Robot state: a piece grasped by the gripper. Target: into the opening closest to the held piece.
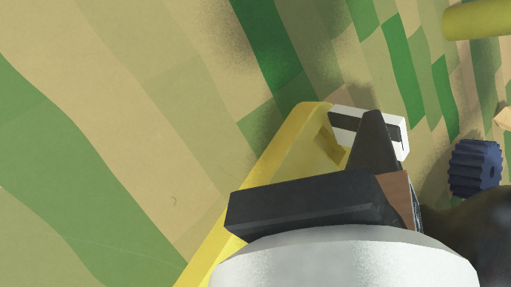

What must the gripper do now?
Swing the piece's rear end 7° up in the image and 11° towards the camera, pivoting on its tip. Twist it 11° counterclockwise, as seen from its rear end. Shift the piece 9 mm down in the image and 2 mm away from the camera. Then push it straight in.
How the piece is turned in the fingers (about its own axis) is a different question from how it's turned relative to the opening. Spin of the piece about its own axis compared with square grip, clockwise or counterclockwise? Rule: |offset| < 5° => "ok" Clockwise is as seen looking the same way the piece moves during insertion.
clockwise
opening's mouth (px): (333, 146)
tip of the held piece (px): (335, 124)
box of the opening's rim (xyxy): [316, 124, 349, 167]
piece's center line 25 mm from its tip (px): (393, 137)
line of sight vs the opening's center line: 46°
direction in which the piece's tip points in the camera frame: [-0.82, -0.23, 0.53]
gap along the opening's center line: 2 mm
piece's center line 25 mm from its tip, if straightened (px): (387, 127)
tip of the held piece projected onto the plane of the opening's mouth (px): (332, 124)
